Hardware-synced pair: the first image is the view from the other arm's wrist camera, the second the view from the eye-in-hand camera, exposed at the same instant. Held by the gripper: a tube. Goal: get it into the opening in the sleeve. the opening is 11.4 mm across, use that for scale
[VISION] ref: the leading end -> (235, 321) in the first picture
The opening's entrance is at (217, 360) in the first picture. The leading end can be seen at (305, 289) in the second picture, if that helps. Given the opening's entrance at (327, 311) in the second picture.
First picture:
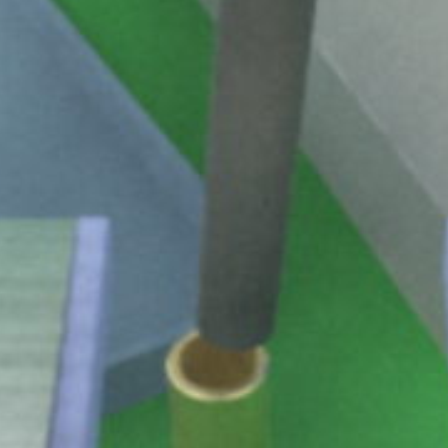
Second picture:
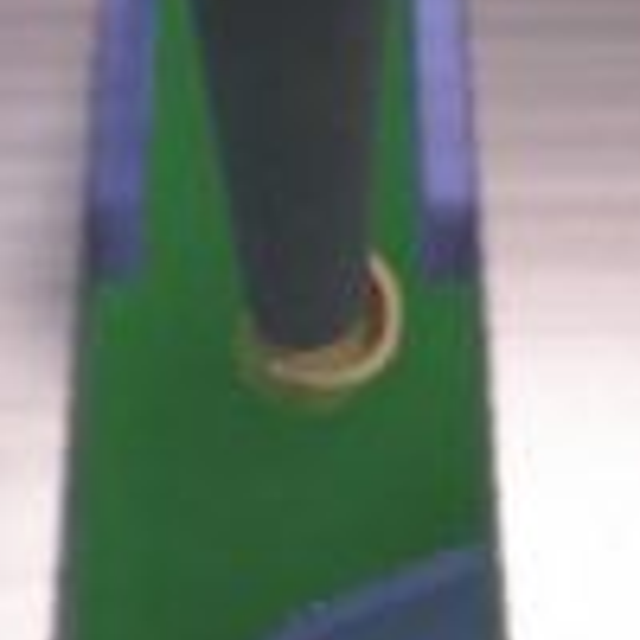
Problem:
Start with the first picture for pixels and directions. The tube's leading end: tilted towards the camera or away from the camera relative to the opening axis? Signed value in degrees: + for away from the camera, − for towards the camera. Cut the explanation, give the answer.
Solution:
3
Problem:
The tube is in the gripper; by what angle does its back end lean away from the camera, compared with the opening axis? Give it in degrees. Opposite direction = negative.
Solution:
-3
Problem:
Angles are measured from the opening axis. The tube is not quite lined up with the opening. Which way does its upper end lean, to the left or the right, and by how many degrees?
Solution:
To the right, 5°
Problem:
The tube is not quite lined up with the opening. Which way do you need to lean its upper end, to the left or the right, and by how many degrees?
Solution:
To the left, 5°
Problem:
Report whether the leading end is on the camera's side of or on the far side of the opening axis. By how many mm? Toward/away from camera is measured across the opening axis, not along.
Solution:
camera's side, 0.8 mm
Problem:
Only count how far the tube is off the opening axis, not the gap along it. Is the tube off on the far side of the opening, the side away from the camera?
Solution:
No
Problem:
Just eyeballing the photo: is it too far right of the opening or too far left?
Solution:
It's too far right.
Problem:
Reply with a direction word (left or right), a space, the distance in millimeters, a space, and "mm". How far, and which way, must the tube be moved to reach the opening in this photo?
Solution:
left 2.7 mm
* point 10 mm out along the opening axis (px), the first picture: (215, 310)
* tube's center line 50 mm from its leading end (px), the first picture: (264, 33)
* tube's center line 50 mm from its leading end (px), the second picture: (298, 153)
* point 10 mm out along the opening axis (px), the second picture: (336, 298)
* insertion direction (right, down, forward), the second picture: [-0.07, 0.27, 0.96]
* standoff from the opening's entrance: 8.6 mm
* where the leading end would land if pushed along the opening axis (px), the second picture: (298, 300)
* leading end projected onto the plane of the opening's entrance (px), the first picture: (237, 363)
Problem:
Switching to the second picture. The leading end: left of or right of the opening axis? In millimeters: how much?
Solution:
left, 2.6 mm
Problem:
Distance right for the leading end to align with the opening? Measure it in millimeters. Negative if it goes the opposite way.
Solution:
2.6
